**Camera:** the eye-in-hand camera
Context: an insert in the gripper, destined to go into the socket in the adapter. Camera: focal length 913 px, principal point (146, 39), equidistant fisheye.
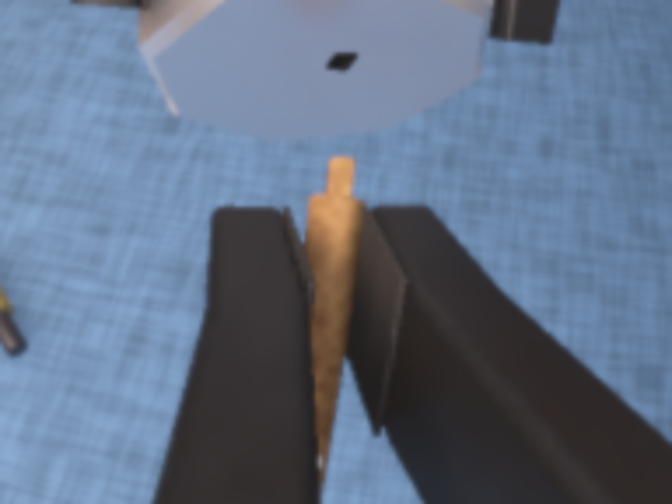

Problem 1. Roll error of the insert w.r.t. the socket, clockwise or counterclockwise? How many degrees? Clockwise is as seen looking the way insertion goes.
Can't tell exactly from this view: probably between 15° clockwise and 32° counterclockwise. I'd look again from closer, or from another side.
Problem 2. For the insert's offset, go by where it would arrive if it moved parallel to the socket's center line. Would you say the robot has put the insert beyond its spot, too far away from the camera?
Yes
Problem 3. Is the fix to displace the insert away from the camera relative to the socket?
No
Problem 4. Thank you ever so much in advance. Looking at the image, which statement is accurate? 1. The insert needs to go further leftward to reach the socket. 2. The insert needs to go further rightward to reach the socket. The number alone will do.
2
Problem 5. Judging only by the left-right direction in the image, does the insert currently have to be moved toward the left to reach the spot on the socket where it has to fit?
No
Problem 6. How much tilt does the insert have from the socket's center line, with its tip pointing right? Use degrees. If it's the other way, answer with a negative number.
12
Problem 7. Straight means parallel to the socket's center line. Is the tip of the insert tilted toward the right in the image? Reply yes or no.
yes
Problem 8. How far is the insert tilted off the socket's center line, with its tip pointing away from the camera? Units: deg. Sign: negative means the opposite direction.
-13
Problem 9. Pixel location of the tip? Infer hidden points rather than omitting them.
(342, 160)
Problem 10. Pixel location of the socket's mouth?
(341, 61)
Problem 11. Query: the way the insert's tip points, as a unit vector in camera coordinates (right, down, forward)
[0.16, -0.95, 0.27]
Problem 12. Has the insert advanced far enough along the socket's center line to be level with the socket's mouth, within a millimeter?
no
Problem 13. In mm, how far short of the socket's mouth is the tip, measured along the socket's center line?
11.7 mm
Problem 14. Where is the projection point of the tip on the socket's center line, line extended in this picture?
(351, 150)
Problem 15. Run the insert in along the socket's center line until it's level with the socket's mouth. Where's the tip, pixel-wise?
(333, 73)
